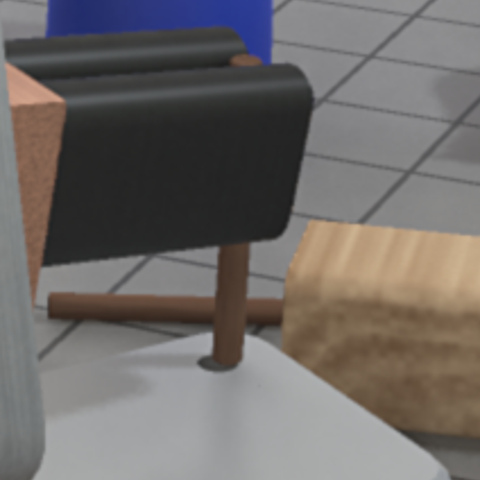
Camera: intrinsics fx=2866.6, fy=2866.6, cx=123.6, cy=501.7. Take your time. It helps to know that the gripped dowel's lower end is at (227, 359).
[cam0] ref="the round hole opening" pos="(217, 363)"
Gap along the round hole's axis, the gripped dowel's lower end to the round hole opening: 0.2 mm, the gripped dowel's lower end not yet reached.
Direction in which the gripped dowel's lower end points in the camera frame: [-0.04, 0.86, 0.51]
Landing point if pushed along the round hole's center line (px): (227, 360)
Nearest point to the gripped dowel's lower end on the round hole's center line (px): (217, 361)

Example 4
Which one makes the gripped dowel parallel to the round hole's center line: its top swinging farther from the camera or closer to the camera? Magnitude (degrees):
Farther, 2.3°

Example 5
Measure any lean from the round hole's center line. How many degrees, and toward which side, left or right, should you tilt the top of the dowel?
1.5 degrees, left
